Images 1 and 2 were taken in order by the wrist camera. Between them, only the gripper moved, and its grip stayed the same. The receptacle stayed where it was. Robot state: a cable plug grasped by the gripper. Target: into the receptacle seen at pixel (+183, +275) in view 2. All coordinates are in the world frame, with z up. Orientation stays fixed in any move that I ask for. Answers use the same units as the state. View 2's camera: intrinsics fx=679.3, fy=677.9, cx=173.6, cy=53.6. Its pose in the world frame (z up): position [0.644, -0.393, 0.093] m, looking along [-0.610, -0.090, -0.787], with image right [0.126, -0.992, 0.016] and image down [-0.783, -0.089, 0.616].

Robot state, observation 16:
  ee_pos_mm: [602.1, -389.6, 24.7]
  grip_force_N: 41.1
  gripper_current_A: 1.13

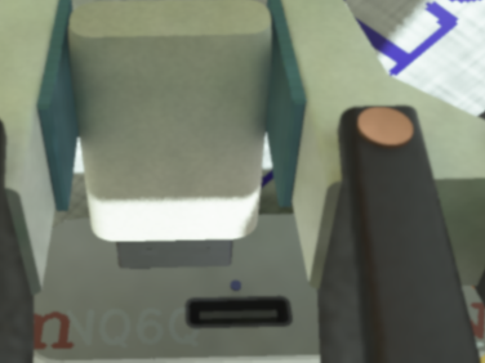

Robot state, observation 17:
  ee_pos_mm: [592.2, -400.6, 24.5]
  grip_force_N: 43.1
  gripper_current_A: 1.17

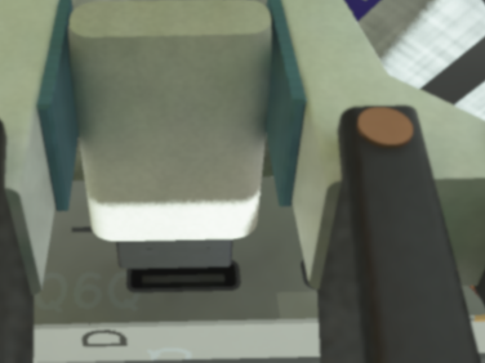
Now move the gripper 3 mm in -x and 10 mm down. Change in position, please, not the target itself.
[-3.0, 0.0, -10.0]
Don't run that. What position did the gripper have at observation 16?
[602.1, -389.6, 24.7]
